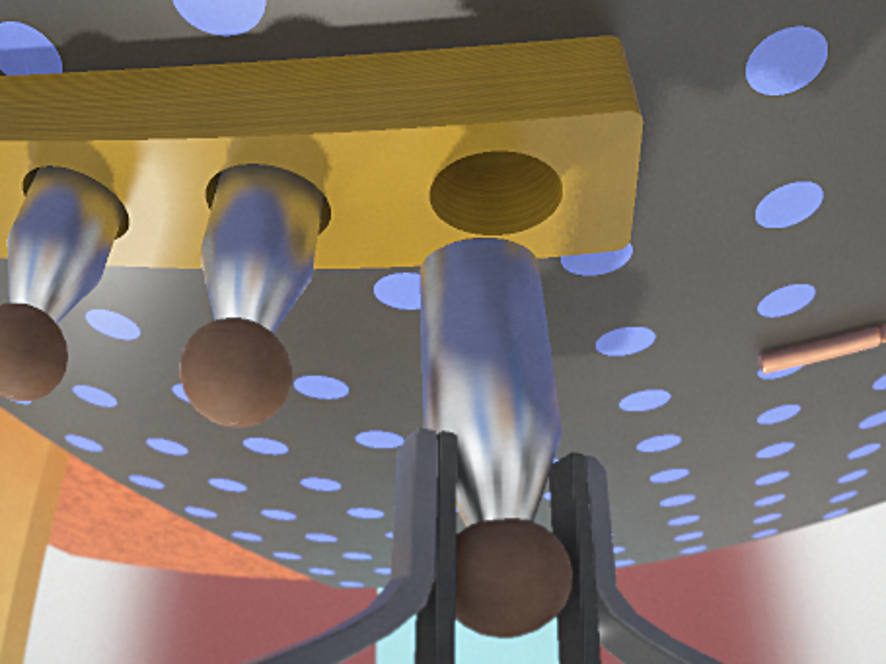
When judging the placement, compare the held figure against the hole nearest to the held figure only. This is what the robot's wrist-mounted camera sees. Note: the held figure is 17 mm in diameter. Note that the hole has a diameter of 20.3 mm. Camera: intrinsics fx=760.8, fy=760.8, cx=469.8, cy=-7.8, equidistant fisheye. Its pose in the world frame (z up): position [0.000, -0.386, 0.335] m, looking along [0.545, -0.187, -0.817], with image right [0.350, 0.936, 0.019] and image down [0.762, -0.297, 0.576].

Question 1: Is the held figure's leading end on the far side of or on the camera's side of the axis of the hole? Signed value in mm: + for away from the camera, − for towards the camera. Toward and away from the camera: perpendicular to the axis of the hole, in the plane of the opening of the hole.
2.2
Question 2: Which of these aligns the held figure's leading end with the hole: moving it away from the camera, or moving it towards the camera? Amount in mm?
2.2 mm towards
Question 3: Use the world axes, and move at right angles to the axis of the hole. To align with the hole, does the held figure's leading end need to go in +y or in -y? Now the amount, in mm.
3.5 mm +y
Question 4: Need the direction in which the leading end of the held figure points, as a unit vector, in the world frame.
[-0.04, -0.03, -1.00]
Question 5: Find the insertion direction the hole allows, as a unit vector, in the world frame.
[0.00, 0.00, -1.00]
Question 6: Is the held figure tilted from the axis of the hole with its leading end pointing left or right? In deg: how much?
2 deg left
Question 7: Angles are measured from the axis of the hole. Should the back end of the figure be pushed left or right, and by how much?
Left, 2°
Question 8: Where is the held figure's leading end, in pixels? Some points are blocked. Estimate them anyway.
(479, 268)
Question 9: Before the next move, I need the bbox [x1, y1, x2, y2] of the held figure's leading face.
[423, 237, 534, 296]
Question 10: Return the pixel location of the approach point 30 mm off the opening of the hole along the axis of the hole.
(506, 374)
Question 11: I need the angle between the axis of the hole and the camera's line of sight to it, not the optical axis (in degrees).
51
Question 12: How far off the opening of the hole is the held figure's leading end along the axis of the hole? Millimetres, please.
11.8 mm
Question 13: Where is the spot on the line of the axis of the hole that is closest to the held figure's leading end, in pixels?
(499, 259)
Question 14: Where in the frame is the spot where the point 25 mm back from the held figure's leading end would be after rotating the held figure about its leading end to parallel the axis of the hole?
(484, 429)
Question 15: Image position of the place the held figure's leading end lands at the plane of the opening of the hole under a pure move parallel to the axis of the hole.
(477, 205)
